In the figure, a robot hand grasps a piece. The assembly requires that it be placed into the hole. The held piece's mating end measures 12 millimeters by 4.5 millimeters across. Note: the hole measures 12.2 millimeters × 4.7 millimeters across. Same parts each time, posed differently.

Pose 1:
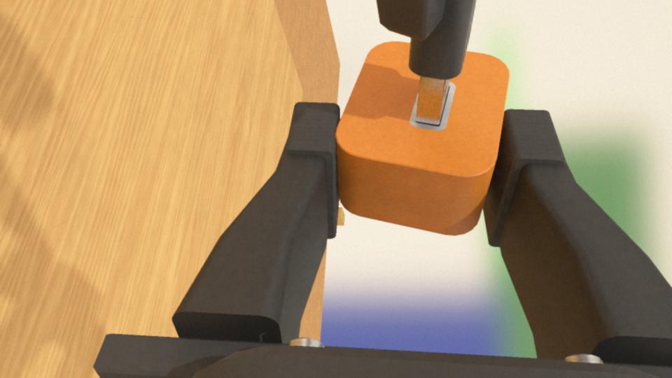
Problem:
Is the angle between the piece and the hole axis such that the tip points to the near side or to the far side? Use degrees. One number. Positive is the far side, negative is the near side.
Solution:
0
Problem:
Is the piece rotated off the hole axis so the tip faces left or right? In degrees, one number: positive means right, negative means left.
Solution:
0
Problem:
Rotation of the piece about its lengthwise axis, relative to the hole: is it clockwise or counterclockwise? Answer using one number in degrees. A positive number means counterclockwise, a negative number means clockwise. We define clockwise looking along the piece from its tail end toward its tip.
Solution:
0
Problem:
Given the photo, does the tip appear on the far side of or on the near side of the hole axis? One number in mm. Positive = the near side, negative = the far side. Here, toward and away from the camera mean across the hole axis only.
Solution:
0.0

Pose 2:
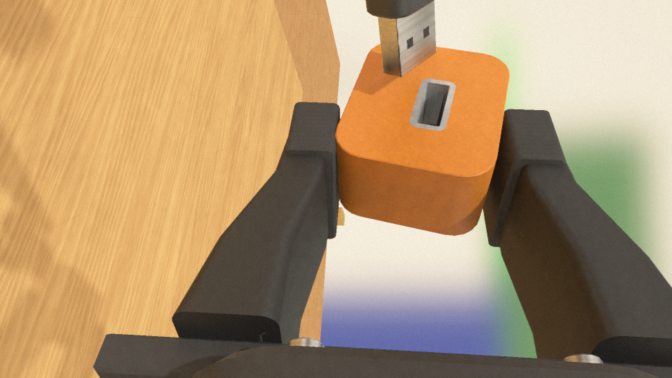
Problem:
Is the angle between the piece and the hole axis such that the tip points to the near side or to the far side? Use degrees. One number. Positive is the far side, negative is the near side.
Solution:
-12
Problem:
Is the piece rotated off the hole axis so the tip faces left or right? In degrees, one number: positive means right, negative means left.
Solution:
8
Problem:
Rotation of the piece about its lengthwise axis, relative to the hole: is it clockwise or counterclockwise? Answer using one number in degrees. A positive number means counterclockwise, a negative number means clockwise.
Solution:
-24
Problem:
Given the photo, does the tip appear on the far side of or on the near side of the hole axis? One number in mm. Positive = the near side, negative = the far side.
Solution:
-5.9

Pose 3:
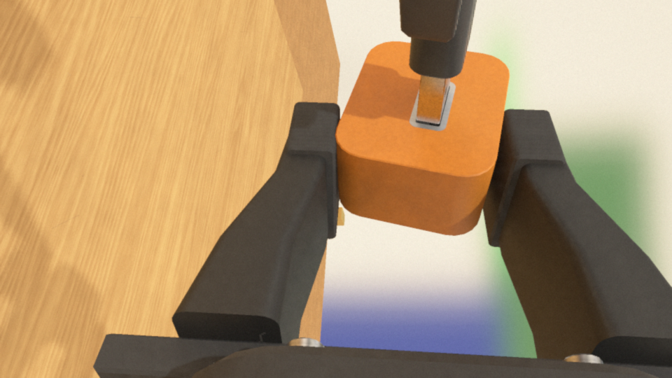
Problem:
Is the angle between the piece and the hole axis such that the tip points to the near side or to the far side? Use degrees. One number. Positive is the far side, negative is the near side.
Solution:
0
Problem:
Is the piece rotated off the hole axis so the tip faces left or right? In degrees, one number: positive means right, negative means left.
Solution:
0
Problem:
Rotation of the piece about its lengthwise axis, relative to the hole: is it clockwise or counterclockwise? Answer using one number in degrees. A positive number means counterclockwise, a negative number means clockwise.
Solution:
0
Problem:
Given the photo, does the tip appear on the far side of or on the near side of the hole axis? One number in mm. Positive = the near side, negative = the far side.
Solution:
0.0

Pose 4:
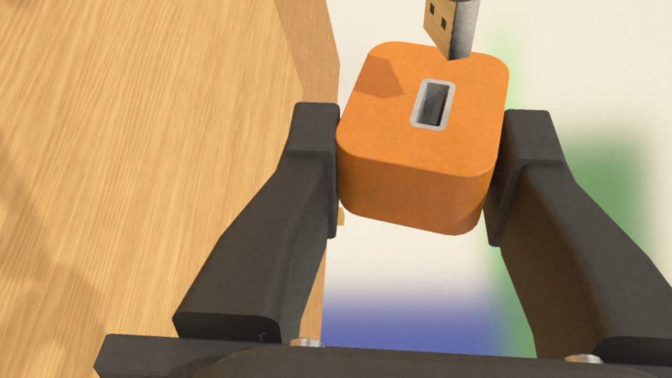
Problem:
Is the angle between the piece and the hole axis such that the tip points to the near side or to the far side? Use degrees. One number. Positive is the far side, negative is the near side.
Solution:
-4
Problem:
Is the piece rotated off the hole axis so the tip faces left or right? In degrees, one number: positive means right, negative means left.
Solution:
0
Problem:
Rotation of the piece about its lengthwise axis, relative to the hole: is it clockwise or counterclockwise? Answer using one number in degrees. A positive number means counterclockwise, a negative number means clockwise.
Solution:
32
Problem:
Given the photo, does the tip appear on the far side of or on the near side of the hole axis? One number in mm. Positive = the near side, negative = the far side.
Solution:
-4.4

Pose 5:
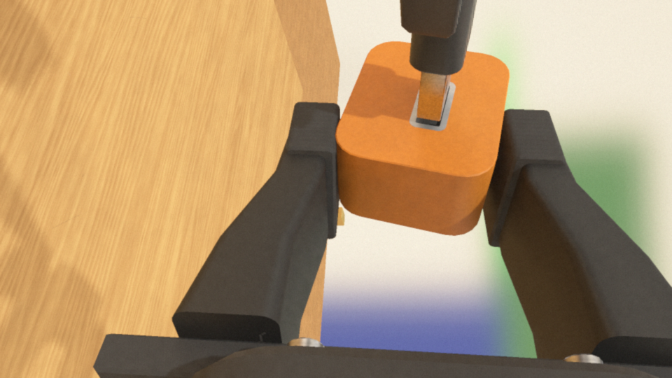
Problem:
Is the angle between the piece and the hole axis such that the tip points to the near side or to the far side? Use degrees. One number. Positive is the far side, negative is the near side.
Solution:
0
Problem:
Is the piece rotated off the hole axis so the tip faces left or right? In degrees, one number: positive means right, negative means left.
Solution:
0
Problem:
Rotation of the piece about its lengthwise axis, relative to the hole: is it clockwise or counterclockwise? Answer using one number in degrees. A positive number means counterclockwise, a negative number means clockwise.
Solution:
0
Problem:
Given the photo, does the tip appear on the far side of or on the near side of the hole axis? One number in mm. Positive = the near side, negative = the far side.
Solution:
0.0
